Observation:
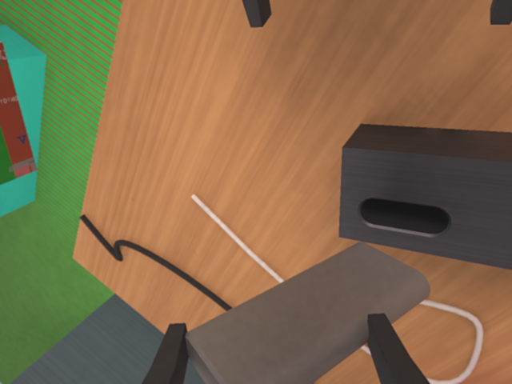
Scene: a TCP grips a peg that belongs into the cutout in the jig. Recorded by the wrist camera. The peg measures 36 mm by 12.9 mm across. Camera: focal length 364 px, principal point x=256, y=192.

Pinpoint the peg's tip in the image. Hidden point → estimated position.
x=390, y=267

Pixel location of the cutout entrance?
x=402, y=217

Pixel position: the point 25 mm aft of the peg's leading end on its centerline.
x=347, y=294

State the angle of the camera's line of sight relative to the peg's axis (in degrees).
46.3

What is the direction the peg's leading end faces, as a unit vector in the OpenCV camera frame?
[0.81, -0.28, 0.51]

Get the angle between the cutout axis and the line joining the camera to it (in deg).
29.0

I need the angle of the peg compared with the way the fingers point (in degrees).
54.3

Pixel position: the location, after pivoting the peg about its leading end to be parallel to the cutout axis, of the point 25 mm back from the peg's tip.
x=379, y=309

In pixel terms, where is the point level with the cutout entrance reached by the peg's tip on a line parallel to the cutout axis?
x=397, y=239

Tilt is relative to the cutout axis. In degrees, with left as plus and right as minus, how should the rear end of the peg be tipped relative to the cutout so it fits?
-28.6°

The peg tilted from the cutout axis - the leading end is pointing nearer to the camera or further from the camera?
Nearer

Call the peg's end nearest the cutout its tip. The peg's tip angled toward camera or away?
toward

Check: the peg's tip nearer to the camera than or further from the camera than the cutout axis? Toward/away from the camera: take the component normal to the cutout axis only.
Further

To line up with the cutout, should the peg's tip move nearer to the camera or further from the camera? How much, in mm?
11.7 mm nearer
